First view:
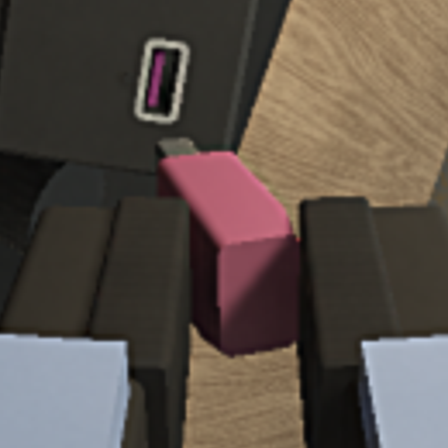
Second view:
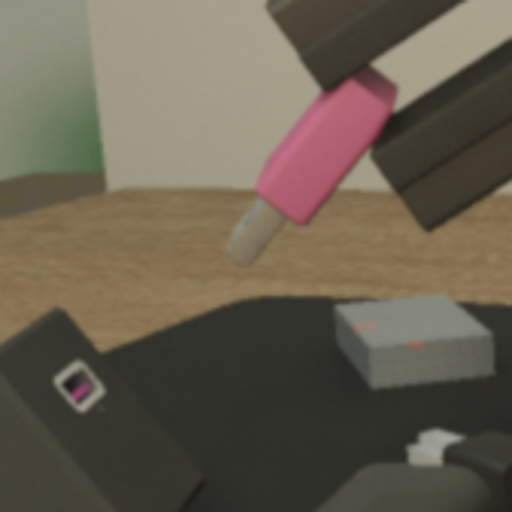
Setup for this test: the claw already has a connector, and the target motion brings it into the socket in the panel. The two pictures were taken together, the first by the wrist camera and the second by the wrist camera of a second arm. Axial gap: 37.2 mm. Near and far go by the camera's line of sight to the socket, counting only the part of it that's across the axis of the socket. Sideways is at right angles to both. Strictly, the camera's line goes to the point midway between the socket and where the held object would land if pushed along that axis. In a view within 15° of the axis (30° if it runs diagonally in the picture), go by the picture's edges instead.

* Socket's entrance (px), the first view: (161, 81)
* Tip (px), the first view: (172, 179)
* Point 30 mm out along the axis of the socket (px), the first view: (168, 153)
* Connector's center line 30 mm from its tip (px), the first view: (241, 273)
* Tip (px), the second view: (240, 248)
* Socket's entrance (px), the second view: (79, 385)
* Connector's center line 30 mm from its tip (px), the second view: (351, 110)
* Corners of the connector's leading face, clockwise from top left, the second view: (235, 228), (256, 244), (246, 270), (224, 253)
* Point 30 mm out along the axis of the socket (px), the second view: (208, 277)
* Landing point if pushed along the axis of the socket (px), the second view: (79, 383)
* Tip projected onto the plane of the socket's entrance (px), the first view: (163, 85)

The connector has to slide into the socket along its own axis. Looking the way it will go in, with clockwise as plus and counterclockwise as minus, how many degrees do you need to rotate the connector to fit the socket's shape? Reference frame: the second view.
+10°

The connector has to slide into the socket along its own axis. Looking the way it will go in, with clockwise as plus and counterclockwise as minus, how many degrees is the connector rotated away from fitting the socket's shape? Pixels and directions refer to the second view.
-10°

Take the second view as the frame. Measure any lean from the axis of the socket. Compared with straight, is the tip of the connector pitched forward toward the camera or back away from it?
The tip is pitched back away from the camera.

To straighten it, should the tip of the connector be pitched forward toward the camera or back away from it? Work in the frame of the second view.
The tip should be pitched forward toward the camera.

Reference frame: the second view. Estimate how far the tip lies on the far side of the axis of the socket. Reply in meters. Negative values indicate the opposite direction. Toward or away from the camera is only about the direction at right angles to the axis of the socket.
0.0006

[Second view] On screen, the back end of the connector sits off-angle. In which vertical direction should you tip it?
Down

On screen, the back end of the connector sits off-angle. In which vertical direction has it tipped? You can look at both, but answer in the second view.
Up

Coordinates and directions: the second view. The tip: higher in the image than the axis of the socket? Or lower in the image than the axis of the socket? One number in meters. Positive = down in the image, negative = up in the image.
-0.0003
